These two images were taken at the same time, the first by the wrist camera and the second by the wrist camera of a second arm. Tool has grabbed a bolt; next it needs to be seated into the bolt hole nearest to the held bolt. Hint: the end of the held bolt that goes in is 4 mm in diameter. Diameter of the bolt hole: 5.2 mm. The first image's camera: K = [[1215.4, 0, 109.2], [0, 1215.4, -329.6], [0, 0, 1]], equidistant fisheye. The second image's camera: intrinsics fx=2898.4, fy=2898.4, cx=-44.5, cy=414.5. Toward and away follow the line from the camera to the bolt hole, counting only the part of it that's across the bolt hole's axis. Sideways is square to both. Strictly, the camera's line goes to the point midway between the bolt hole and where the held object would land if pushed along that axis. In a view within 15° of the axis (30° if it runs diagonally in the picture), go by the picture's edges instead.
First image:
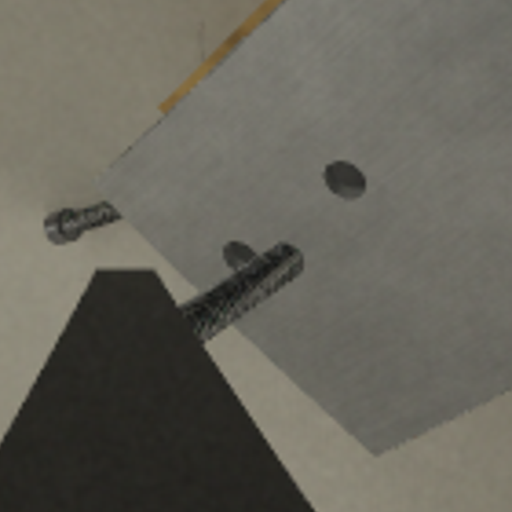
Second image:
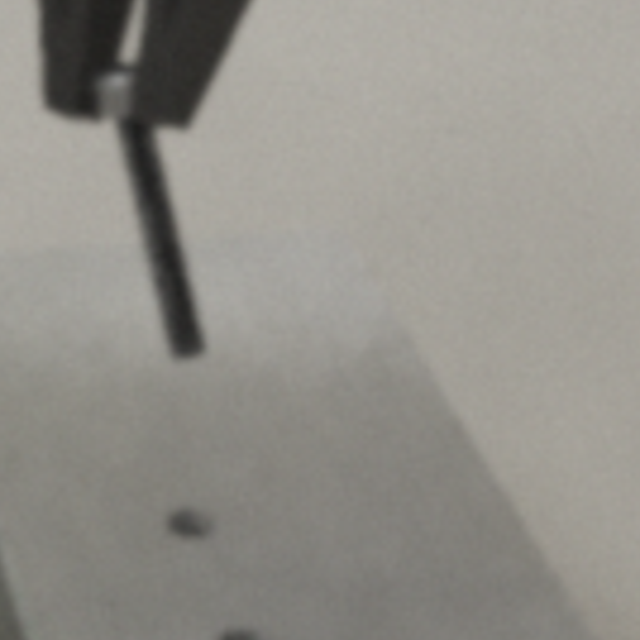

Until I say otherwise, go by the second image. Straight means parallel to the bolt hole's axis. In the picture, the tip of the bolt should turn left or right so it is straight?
left
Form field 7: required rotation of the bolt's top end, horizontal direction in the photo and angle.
Right, 16°
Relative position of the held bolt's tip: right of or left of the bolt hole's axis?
left
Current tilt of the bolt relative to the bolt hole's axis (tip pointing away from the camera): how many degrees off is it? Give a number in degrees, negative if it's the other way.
-10
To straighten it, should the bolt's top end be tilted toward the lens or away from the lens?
Toward the lens, 10 degrees.
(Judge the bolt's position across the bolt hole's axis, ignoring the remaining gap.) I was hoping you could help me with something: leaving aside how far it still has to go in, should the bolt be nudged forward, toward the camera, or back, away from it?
forward
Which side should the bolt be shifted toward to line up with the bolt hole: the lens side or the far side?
the lens side
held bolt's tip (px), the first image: [287, 260]
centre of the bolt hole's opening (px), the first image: [345, 180]
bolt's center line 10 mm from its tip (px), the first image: [239, 293]
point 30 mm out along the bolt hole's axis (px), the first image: [212, 349]
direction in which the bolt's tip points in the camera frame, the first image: [0.56, 0.11, 0.82]
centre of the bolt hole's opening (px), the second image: [190, 523]
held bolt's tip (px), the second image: [188, 354]
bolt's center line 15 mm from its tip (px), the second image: [155, 211]
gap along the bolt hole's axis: 0.0179 m
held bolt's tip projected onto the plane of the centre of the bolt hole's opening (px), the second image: [179, 506]
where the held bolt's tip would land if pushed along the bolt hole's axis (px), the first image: [359, 164]
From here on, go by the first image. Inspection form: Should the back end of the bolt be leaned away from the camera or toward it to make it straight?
The back end should be leaned 16° away from the camera.
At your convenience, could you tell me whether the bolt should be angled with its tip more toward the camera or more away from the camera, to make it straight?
Toward
